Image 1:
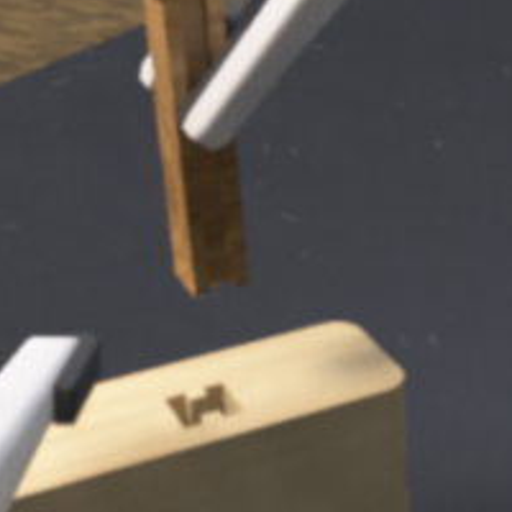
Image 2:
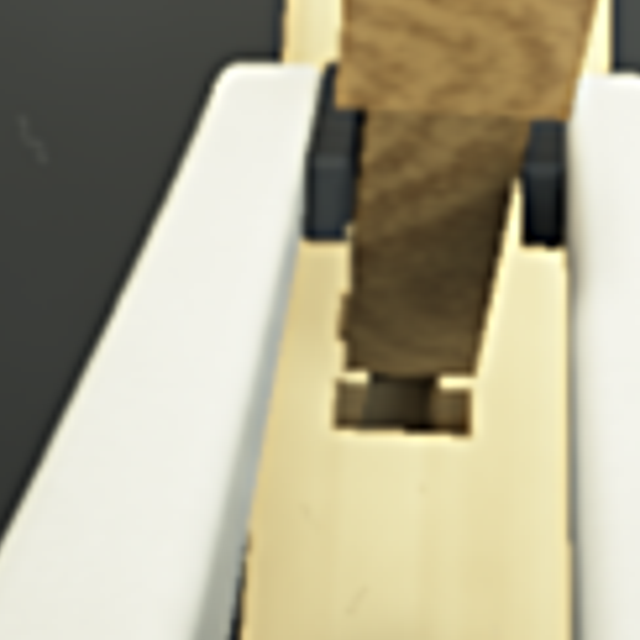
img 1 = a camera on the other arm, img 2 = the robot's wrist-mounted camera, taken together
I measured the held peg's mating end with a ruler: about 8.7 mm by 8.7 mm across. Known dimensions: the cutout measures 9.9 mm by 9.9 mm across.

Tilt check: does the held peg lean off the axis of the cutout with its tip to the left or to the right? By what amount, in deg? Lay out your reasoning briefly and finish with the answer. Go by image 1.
Tip at [213, 280]
30 mm back along its center line: [193, 97]
If it were straight, that would be at [197, 95]
The difference has a component of 4.6 px to the left
At about 6.96 px/mm, that's 4.6 / 6.96 = 0.7 mm
Its tail end leans asin(0.7 / 30) = 1° that way, so its tip points to the right
So: Right, 1°
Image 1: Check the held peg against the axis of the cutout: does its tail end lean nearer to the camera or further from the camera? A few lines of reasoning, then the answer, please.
If it were straight, the held peg would be seen about 63° from end-on
It's seen about 62° from end-on
Its tail end leans 63 - 62 = 1° nearer to the camera, so its tip points further from the camera
So: Nearer
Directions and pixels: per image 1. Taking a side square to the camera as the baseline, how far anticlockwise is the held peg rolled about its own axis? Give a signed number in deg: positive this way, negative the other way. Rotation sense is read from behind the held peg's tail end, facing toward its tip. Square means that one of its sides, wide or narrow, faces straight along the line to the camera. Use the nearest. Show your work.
Across its tip, its midline runs from [188, 287] to [236, 274]
Square to the camera, that would run from [187, 283] to [238, 277]
So it's rolled about 17° anticlockwise
So: 17
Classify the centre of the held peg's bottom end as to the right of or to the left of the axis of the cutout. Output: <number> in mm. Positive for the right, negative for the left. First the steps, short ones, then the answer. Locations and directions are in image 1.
Tip at [213, 280], cutout at [204, 404]
Gap along the axis ≈ 21.2 mm
Pushed straight in, it lands at [223, 402]
Its miss has a component of 18.9 px to the right
Scale that way ≈ 6.45 px/mm
Offset = 18.9 / 6.45 = 2.9 mm
So: 2.9
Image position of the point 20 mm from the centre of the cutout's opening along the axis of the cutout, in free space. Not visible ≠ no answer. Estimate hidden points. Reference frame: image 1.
[194, 290]
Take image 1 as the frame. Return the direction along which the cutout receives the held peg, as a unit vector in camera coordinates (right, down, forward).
[0.04, 0.94, 0.35]
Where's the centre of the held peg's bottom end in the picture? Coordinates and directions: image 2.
[412, 312]
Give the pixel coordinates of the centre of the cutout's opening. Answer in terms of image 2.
[405, 364]
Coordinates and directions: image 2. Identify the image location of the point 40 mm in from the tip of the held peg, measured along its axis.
[448, 66]
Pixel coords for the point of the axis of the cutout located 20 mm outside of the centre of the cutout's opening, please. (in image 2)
[425, 276]
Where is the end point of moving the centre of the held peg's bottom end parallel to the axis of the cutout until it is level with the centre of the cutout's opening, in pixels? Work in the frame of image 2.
[391, 402]
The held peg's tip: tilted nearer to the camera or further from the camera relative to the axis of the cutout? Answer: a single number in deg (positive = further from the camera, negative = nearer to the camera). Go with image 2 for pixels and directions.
-1
